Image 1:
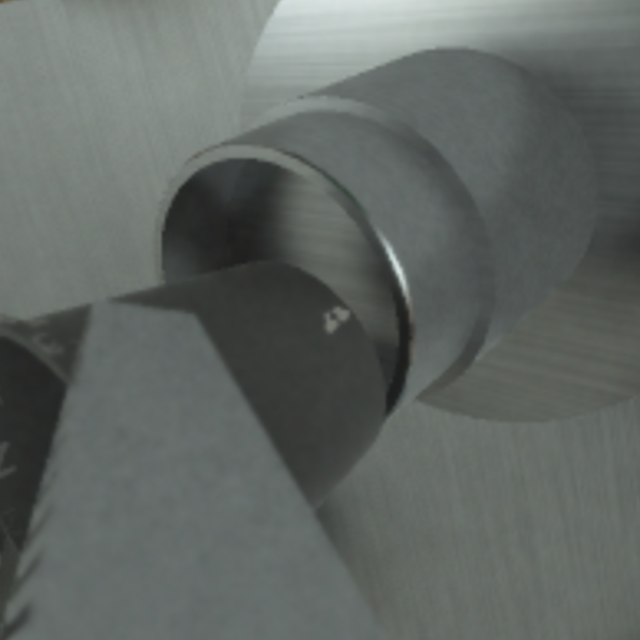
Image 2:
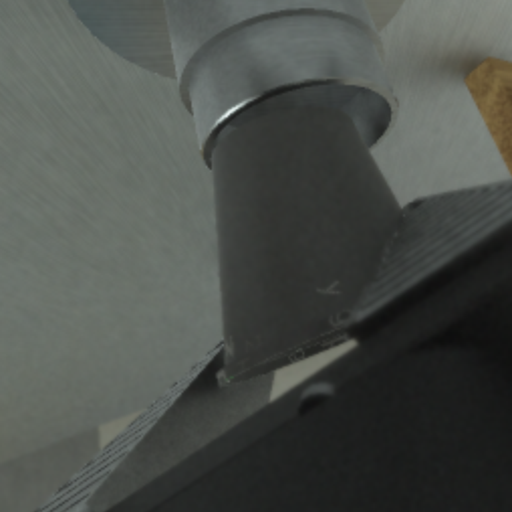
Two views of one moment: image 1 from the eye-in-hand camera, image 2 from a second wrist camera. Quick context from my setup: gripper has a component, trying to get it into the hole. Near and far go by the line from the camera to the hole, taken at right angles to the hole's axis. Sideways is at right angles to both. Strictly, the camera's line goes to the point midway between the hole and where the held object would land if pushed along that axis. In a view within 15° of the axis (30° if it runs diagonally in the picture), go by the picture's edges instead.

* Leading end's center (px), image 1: (289, 365)
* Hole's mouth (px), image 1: (265, 301)
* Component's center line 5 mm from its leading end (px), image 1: (265, 379)
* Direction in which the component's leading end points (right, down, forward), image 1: [0.75, -0.34, 0.56]
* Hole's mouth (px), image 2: (307, 139)
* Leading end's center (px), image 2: (286, 145)
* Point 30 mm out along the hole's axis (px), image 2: (342, 254)
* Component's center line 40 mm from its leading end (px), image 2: (341, 324)
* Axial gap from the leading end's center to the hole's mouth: 4.5 mm
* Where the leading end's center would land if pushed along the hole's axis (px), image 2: (281, 128)
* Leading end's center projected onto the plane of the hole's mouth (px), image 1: (308, 352)
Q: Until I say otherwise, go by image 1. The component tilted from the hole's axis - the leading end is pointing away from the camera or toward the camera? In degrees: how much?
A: 0°
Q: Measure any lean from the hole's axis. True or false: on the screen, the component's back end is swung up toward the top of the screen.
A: True
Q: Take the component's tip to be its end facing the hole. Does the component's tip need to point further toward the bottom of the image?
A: No
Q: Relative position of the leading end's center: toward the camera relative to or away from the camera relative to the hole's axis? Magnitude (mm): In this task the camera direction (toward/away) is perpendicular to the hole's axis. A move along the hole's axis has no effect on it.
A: Toward, 1.5 mm
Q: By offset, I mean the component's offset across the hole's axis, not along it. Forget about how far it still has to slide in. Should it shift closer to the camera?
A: No
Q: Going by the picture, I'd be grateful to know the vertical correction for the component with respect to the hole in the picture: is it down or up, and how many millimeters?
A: Up, 9.6 mm
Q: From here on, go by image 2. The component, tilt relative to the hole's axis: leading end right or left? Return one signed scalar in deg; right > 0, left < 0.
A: -1
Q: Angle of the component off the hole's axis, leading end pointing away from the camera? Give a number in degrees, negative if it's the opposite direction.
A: -3
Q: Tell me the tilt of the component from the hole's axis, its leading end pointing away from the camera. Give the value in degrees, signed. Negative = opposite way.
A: -3
